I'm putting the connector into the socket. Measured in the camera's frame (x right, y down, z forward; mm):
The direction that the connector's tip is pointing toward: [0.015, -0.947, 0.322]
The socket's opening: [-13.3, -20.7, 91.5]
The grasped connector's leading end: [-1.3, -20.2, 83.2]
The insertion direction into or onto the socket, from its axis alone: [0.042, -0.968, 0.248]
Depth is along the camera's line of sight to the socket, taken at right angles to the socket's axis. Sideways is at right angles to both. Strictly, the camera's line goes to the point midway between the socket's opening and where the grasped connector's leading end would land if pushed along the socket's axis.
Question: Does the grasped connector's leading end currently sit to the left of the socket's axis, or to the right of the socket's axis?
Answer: Right
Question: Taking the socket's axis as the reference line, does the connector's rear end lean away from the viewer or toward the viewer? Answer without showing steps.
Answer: Toward
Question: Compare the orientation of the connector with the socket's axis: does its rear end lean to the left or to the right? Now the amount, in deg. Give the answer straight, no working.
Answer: 1.0 degrees right
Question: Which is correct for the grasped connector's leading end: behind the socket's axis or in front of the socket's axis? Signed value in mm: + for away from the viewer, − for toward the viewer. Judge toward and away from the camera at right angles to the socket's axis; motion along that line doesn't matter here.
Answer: -9.3
